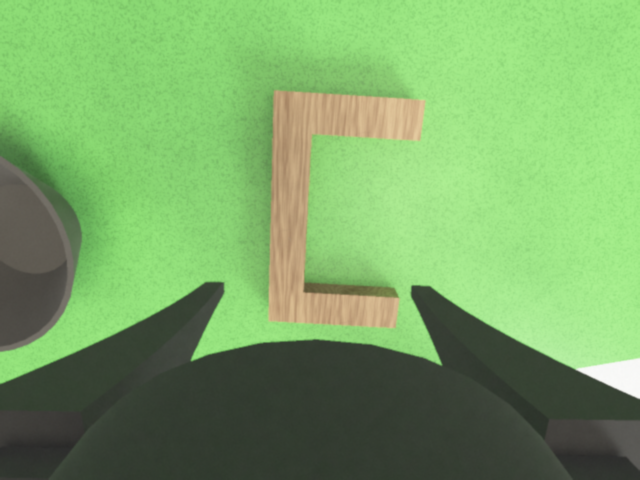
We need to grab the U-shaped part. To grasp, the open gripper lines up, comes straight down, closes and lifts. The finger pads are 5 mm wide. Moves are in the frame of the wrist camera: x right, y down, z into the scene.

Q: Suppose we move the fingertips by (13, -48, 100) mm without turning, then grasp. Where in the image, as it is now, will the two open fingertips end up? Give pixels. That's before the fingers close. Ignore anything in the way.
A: (286, 191) and (392, 193)

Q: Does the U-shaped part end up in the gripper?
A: No
